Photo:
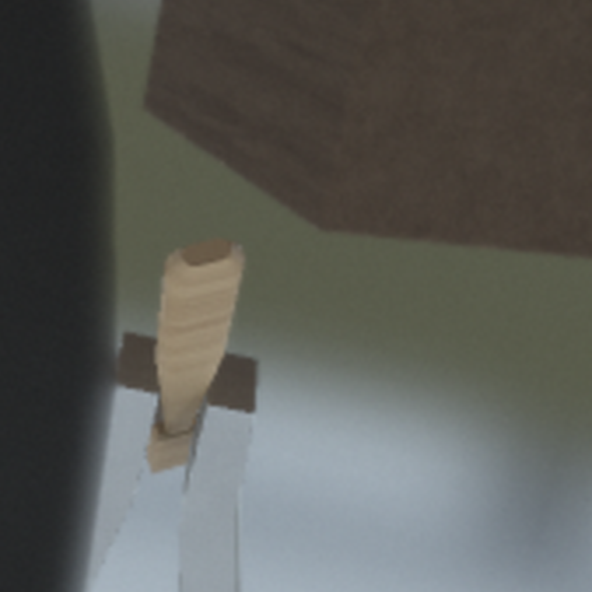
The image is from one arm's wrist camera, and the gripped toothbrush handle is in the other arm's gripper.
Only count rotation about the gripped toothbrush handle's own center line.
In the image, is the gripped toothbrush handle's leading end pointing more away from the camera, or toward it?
toward

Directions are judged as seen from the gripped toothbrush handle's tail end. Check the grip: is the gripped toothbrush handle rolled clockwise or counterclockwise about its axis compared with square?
clockwise

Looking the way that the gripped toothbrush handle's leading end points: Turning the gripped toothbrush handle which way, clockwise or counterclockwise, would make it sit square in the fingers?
counterclockwise
